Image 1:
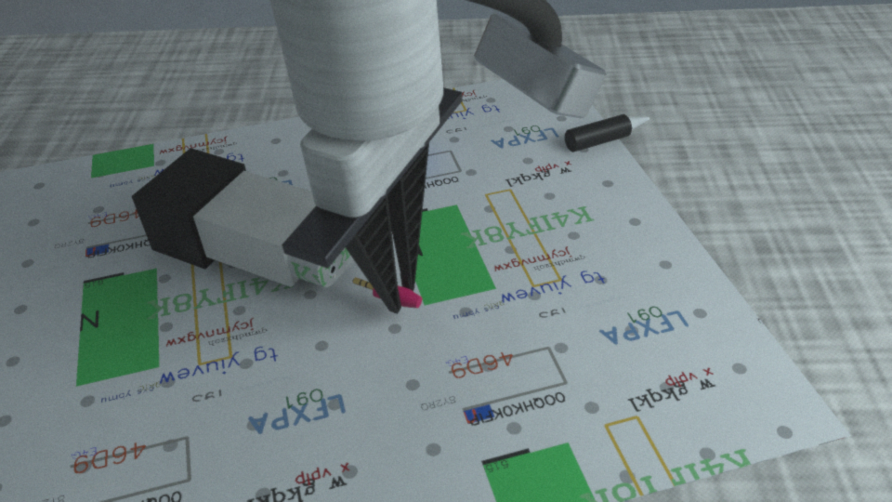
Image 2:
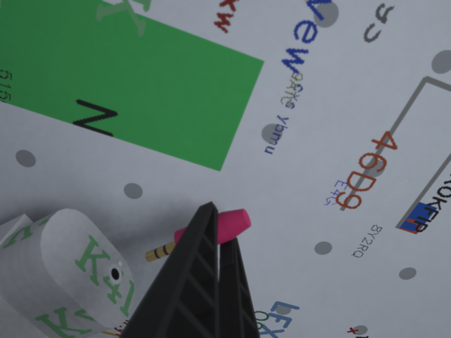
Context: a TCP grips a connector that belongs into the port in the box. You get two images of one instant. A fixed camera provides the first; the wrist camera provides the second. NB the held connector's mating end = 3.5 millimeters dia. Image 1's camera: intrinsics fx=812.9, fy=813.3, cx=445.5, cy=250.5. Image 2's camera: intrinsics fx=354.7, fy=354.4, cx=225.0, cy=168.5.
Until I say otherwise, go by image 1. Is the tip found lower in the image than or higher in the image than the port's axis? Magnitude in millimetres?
1.6 mm lower
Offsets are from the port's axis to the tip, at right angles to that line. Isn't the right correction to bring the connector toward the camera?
Yes
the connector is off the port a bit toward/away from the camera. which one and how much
away, 1.6 mm
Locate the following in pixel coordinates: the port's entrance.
(332, 269)
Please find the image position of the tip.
(353, 280)
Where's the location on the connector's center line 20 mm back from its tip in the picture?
(387, 291)
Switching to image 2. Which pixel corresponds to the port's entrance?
(115, 274)
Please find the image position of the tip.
(146, 257)
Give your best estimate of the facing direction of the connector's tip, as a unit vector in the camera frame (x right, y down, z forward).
[-0.88, 0.40, 0.25]
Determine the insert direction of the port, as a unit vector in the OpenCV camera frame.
[-0.88, 0.40, 0.25]
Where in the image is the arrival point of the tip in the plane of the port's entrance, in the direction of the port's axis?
(117, 269)
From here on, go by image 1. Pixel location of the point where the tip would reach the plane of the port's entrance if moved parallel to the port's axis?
(333, 273)
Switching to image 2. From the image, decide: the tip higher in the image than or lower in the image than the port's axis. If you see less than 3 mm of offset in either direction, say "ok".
ok
